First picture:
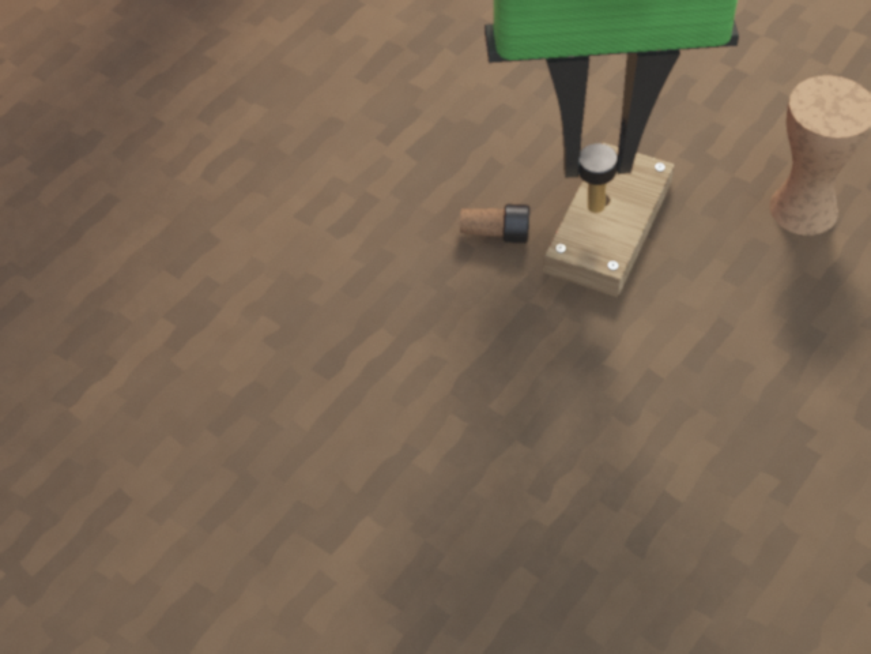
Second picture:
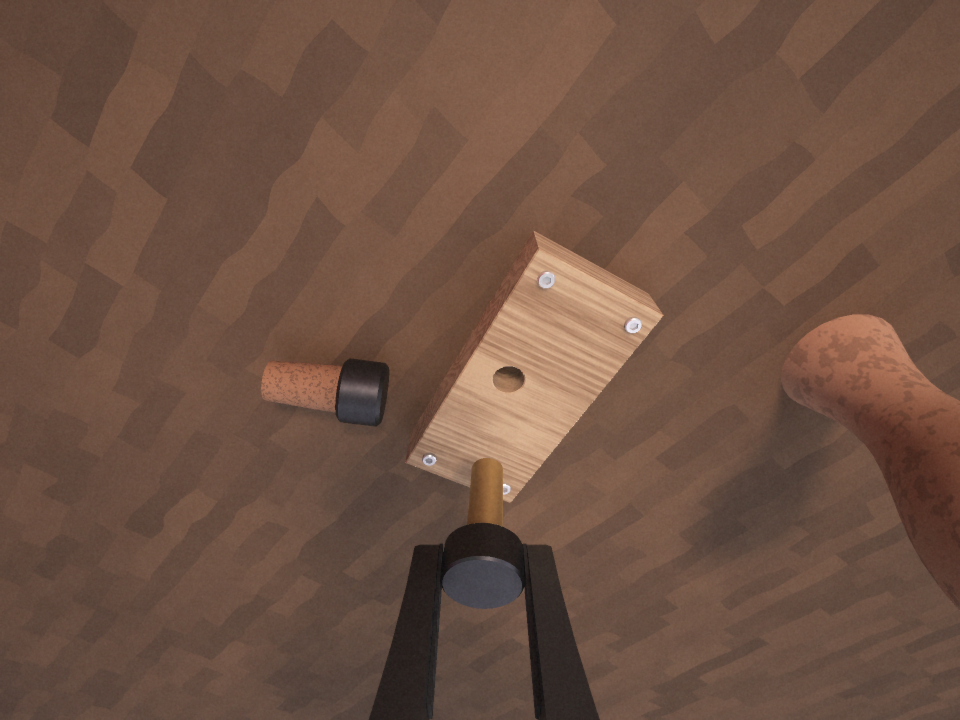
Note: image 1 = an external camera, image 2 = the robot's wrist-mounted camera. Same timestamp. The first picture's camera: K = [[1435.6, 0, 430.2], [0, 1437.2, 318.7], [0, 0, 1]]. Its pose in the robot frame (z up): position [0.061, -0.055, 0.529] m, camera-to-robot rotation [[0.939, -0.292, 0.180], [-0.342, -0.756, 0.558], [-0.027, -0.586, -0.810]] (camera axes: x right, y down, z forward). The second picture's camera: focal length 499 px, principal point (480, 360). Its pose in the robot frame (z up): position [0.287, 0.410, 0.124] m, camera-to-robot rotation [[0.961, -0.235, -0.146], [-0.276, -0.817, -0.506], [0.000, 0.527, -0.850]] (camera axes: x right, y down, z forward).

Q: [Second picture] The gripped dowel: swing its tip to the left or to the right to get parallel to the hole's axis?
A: left

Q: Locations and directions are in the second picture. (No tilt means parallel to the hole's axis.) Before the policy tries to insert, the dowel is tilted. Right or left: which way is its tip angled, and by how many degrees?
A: Right, 2.5 degrees

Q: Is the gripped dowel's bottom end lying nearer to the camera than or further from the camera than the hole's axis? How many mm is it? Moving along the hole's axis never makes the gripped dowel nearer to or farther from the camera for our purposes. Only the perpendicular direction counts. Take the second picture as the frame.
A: 16.7 mm further

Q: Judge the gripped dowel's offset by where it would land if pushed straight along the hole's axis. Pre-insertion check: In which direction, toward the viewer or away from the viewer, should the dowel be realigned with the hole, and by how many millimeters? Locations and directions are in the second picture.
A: Toward the viewer, 16.7 mm

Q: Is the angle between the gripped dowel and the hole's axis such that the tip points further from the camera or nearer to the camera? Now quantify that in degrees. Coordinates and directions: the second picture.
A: 0.2° further

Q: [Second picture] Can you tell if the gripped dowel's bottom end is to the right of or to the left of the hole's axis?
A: left

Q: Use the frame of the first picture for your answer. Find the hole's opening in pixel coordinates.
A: (601, 200)

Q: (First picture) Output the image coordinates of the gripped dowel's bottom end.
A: (596, 206)

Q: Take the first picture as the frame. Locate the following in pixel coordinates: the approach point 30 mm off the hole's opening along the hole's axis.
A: (605, 156)

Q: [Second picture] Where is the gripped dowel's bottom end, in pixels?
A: (487, 469)

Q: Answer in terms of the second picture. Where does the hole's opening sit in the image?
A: (508, 380)

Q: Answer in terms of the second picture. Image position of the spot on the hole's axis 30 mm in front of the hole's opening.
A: (515, 458)

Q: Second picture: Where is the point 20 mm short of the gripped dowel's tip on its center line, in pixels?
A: (484, 533)

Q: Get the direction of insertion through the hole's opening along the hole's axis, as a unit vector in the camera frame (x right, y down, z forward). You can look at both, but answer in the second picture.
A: [0.00, -0.53, 0.85]

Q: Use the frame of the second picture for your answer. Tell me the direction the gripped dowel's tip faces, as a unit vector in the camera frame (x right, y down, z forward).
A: [0.04, -0.53, 0.85]

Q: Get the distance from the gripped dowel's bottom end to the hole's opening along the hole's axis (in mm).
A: 16.0

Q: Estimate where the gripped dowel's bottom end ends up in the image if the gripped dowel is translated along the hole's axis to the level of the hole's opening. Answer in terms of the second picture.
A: (486, 429)

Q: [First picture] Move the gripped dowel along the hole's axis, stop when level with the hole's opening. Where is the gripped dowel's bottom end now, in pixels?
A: (593, 228)
